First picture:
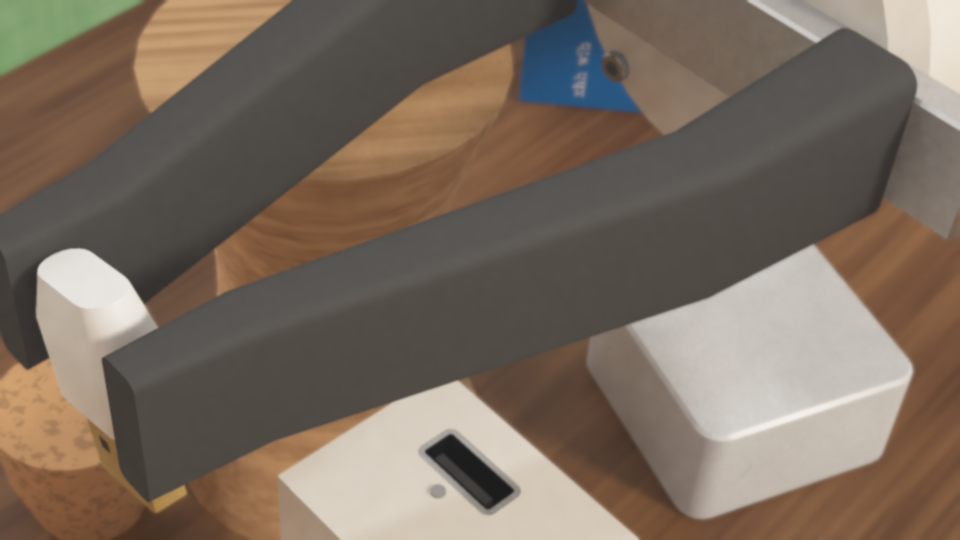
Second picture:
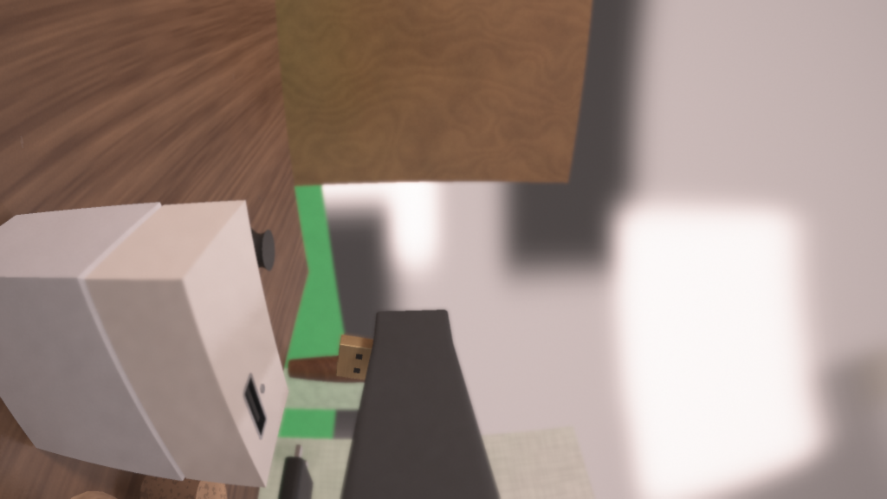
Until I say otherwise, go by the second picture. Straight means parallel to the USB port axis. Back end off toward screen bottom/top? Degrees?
Toward screen bottom, 9°
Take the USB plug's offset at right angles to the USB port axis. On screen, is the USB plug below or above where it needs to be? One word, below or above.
above
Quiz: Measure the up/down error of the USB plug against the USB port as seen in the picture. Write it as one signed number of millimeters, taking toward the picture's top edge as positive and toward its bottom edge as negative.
+12.4 mm
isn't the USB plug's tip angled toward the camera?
yes
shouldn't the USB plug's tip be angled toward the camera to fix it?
no
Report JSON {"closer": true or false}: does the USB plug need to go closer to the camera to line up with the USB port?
{"closer": true}
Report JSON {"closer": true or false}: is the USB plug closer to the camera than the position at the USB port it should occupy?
{"closer": false}
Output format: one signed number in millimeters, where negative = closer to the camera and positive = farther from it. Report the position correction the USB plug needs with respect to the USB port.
-38.3
